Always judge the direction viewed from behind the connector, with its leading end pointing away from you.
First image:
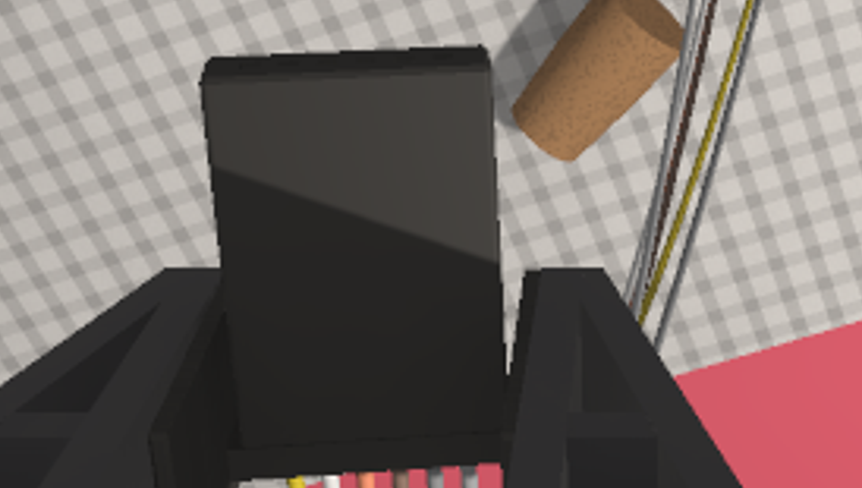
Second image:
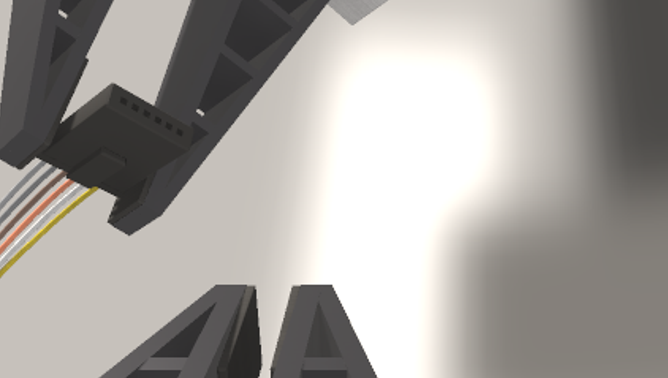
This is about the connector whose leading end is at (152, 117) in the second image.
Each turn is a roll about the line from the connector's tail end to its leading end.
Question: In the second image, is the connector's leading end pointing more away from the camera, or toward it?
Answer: Toward
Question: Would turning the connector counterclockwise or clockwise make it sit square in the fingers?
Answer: Counterclockwise
